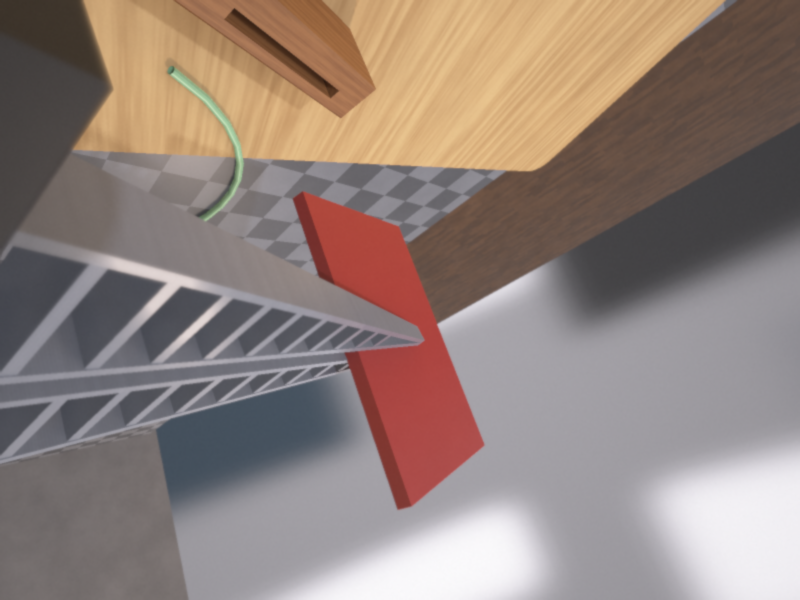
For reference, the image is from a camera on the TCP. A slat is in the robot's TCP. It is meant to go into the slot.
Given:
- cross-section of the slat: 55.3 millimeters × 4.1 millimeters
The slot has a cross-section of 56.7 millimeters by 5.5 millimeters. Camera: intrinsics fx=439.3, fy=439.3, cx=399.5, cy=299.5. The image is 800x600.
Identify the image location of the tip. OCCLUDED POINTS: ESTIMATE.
[353, 214]
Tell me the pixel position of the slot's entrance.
[289, 59]
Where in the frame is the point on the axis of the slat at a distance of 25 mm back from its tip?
[378, 281]
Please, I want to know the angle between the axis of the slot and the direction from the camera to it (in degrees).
43 degrees
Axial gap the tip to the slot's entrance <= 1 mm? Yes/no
no
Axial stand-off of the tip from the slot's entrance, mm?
75 mm
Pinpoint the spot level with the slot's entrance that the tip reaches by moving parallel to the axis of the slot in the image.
[292, 49]
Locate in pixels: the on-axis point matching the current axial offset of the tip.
[349, 221]
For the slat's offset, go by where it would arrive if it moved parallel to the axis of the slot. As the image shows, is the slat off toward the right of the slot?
Yes
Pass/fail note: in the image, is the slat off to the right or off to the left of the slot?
Off to the right
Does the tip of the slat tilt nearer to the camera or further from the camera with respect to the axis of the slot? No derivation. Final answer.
nearer
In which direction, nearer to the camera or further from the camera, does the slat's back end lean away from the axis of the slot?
further
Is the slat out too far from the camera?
No
